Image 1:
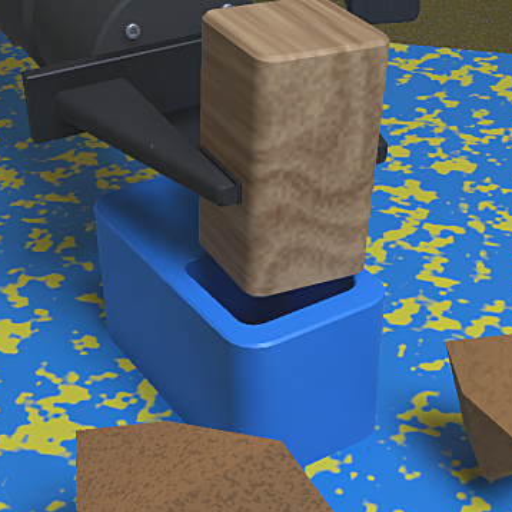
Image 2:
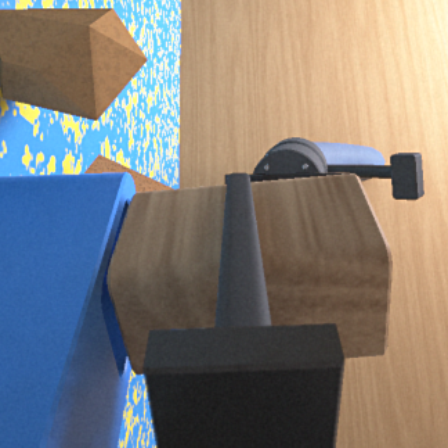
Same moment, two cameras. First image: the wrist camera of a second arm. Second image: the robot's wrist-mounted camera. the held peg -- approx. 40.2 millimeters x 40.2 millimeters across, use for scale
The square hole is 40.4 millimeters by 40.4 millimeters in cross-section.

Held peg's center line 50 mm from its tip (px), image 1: [289, 102]
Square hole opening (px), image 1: [268, 273]
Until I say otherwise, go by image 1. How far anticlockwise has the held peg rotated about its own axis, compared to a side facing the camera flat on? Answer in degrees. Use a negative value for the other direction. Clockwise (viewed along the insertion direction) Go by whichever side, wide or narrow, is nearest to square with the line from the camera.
30
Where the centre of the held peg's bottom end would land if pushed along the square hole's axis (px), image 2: [122, 278]
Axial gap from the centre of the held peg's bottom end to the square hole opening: 4 mm
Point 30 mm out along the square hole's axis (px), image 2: [221, 281]
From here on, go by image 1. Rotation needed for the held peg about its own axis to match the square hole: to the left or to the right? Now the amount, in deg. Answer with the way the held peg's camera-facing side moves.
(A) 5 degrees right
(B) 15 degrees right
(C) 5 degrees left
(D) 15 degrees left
A
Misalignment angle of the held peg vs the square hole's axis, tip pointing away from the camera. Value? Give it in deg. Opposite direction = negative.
-2
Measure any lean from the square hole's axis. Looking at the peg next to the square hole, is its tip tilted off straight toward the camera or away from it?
Its tip is tilted off toward the camera.
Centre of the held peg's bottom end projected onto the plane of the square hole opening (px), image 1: [279, 265]
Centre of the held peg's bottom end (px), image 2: [133, 278]
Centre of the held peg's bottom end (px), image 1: [279, 255]
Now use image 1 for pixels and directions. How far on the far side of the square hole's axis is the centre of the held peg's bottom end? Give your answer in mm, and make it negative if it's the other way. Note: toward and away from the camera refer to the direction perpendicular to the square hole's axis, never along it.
5
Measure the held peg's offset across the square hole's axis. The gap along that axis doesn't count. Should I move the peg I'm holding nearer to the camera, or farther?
I should move it nearer.
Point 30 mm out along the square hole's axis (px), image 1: [268, 187]
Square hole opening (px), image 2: [125, 285]
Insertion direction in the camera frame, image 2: [-1.00, 0.03, -0.01]
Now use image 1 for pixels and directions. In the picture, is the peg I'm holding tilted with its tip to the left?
Yes
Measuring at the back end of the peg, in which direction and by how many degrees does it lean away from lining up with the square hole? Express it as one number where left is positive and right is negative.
-3°
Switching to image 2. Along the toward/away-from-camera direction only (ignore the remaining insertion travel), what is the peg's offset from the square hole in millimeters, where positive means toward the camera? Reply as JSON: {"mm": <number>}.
{"mm": 5}
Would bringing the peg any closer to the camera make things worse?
Yes
